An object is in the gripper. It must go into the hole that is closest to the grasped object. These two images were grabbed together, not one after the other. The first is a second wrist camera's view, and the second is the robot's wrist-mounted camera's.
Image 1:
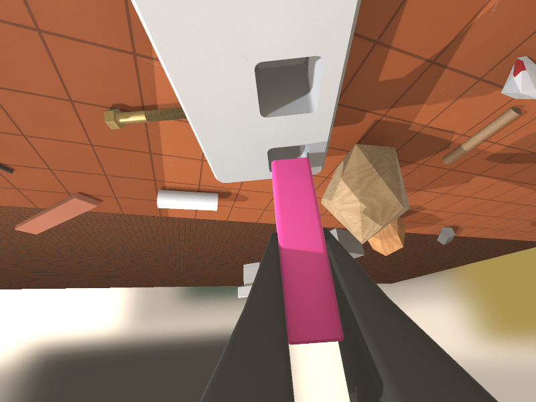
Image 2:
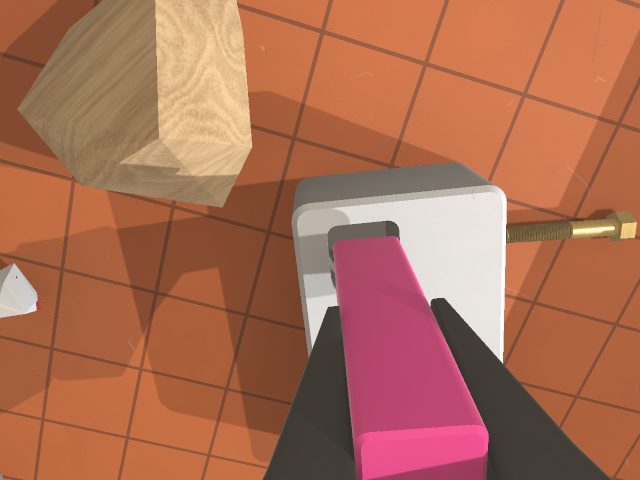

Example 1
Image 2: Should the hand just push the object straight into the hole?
Yes. It's lined up and straight, so guide it straight in.
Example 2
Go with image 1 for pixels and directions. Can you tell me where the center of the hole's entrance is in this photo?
(288, 160)
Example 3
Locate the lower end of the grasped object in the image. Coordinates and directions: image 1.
(289, 169)
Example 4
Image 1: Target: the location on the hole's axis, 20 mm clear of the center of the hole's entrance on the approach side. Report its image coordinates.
(292, 194)
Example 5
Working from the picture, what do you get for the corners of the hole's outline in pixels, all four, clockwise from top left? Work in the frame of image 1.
(266, 148), (310, 144), (307, 169), (269, 173)
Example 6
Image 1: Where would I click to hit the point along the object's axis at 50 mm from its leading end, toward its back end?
(303, 273)
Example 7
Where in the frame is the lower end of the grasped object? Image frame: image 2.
(367, 267)
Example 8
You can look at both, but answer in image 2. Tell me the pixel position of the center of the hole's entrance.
(364, 257)
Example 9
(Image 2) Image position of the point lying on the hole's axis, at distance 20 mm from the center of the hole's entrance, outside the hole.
(372, 286)
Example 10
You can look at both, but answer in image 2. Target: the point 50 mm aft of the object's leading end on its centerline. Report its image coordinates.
(396, 380)
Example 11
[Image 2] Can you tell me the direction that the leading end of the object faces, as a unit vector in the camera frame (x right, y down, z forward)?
[-0.01, -0.35, 0.94]
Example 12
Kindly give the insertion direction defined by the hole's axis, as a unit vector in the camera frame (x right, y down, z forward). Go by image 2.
[-0.01, -0.33, 0.94]
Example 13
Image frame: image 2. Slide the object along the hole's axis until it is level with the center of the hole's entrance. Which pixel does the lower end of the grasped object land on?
(364, 259)
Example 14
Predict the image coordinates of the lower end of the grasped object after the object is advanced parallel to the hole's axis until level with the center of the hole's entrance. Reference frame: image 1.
(288, 159)
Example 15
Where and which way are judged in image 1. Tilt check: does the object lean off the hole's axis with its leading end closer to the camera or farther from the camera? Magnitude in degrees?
farther, 1°
